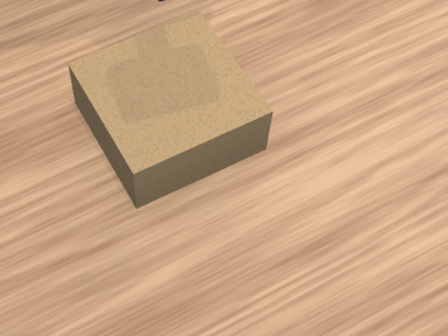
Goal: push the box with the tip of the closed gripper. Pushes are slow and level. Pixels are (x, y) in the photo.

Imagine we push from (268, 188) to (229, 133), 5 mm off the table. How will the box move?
It slides, and turns counterclockwise by about 15° (seen from above).
